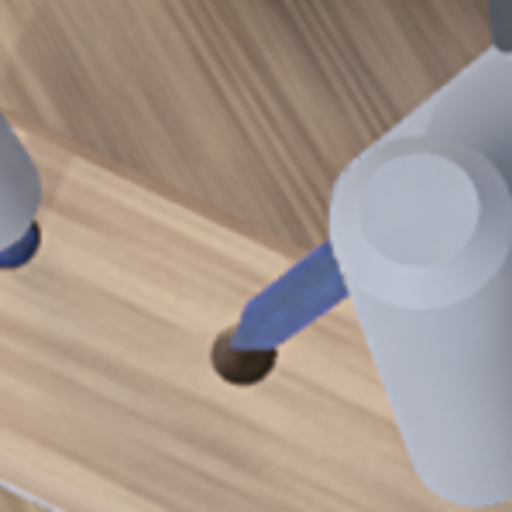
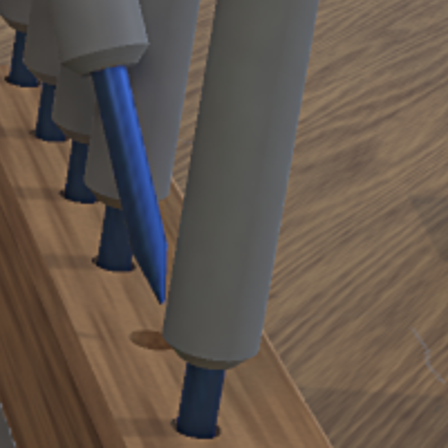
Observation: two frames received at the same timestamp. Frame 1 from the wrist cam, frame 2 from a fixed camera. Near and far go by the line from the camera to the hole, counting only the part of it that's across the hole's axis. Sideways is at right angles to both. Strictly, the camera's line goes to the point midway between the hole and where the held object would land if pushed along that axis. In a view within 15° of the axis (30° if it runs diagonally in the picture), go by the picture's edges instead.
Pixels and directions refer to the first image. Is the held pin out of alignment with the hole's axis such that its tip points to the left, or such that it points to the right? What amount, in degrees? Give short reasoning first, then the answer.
Tip at (234, 345)
30 mm back along its center line: (391, 228)
If it were straight, that would be at (165, 220)
The difference has a component of 195.5 px to the right
At about 13.67 px/mm, that's 195.5 / 13.67 = 14.3 mm
Its back end leans asin(14.3 / 30) = 28° that way, so its tip points to the left
=> left, 28°
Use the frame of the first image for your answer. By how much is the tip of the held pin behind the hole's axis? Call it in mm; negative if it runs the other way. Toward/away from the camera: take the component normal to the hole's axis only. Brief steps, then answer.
The first image: tip at (234, 345), hole at (243, 354)
The second image: tip at (162, 303), hole at (152, 340)
Let g be the gap along the axis, d the offset away from the first image's camera, and s the offset to the right in the first image
s ≈ -0.3 mm
In the first image it looks 1.0 mm out along the axis: 0.34 g + 0.94 d = 1.0
In the second image it looks 4.5 mm out along the axis: 0.92 g - 0.37 d + 0.12 s = 4.5
Solving: g = 4.7 mm, d = -0.6 mm
=> -0.6
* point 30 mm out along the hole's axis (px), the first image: (178, 234)
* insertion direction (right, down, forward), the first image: [0.00, 0.25, 0.97]
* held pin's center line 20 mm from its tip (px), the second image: (125, 143)
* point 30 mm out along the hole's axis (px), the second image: (190, 109)
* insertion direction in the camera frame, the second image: [-0.14, 0.97, 0.21]
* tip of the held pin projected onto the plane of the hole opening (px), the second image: (156, 339)
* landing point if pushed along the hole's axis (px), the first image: (243, 361)
